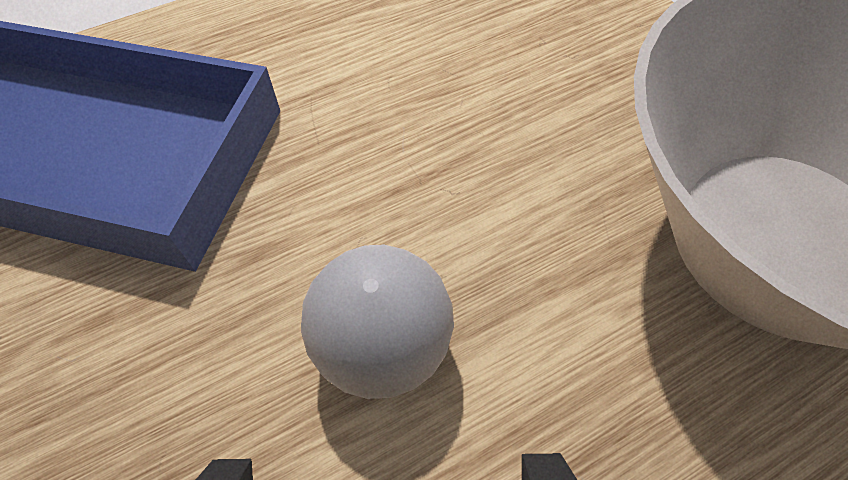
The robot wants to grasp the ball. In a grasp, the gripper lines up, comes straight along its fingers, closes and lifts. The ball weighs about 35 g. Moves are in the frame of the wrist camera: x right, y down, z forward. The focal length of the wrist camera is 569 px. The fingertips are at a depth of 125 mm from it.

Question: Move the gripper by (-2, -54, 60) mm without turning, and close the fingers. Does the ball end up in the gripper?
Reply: No

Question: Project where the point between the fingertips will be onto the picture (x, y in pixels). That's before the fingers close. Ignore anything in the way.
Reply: (394, 232)

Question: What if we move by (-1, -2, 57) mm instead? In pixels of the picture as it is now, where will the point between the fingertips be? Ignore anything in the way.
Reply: (395, 394)
